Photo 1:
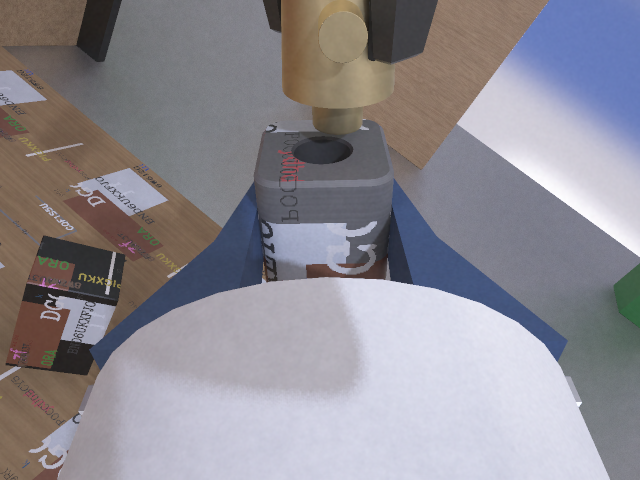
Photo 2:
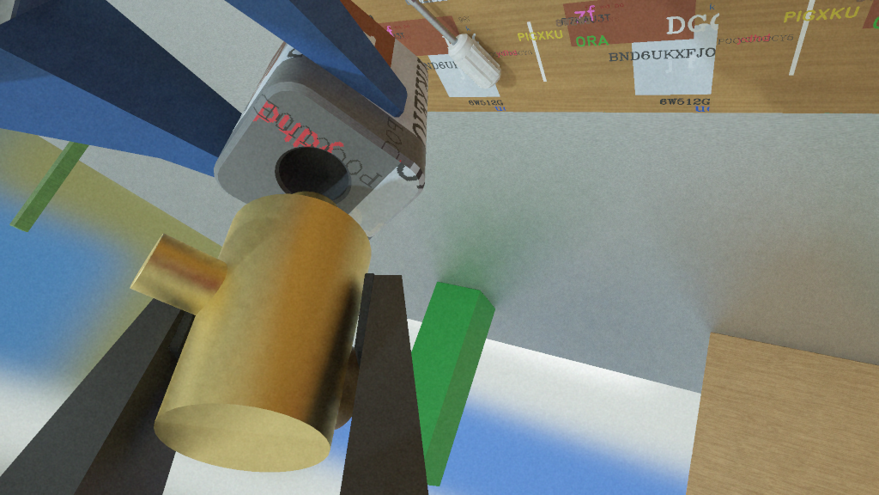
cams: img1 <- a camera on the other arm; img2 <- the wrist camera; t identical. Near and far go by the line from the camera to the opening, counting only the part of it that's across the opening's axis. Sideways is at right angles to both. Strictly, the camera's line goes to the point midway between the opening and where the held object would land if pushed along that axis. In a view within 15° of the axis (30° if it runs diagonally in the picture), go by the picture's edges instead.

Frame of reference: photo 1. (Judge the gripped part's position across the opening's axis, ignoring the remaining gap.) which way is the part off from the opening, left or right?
right

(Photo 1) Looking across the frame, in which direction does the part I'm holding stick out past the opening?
To the right.

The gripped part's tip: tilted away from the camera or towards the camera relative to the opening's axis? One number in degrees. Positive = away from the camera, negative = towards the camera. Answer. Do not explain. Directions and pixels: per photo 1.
0

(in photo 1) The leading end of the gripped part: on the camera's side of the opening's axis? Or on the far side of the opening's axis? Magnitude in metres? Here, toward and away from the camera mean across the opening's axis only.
0.003 m to the far side
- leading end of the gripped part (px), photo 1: (337, 124)
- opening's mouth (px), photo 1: (322, 149)
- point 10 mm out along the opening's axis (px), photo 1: (321, 112)
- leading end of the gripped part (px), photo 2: (312, 213)
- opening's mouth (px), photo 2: (313, 178)
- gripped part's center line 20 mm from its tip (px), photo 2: (290, 287)
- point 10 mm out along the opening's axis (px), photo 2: (304, 210)
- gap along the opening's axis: 0.005 m
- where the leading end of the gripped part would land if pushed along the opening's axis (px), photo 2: (316, 197)
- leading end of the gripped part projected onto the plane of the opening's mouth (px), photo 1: (337, 143)
